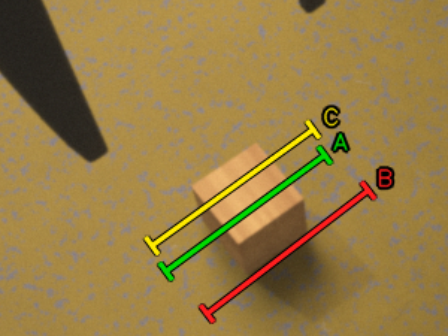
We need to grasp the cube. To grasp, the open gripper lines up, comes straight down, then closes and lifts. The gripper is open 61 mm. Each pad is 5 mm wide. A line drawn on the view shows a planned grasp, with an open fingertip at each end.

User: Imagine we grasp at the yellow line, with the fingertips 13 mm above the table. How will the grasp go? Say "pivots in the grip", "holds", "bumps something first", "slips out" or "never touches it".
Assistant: holds
